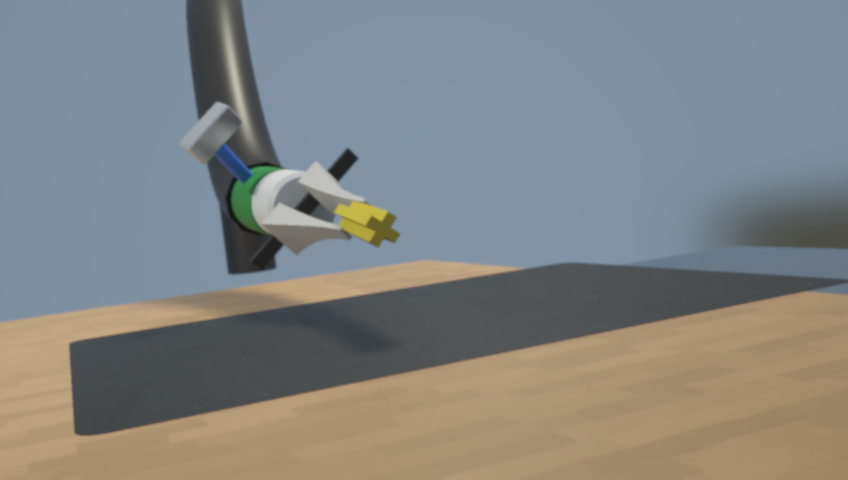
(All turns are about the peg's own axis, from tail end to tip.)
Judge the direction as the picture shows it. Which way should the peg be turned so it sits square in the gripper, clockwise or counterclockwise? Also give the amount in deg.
Clockwise, 10.0°
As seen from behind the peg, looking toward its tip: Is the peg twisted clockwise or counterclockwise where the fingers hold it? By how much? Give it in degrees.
Clockwise, 10.0°
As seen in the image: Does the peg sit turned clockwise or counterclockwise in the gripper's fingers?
Counterclockwise
